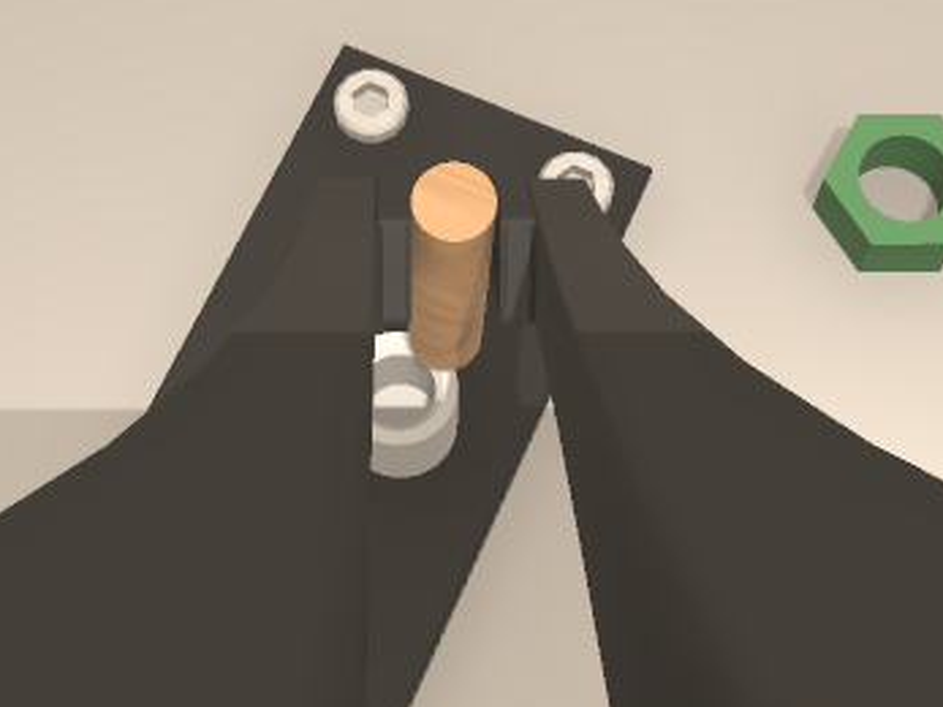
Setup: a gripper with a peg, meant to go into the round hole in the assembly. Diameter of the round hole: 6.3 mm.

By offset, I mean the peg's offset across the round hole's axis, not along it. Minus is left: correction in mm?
-4.0 mm

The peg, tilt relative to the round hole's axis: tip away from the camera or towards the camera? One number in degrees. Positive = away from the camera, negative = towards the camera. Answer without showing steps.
2

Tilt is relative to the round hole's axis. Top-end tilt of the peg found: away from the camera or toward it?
The top end is tilted 2° toward the camera.

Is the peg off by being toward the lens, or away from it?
Away from the lens, 3.8 mm.

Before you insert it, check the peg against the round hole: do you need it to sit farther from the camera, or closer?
Closer

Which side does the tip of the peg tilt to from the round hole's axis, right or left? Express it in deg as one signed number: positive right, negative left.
-1

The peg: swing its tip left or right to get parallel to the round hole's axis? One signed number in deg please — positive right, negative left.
1
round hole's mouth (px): [398, 387]
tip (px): [445, 336]
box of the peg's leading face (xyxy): [408, 301, 481, 370]
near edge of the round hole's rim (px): [399, 423]
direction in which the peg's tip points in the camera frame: [0.00, 0.40, 0.91]
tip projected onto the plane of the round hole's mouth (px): [444, 343]
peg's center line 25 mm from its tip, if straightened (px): [445, 215]
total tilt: 2 deg
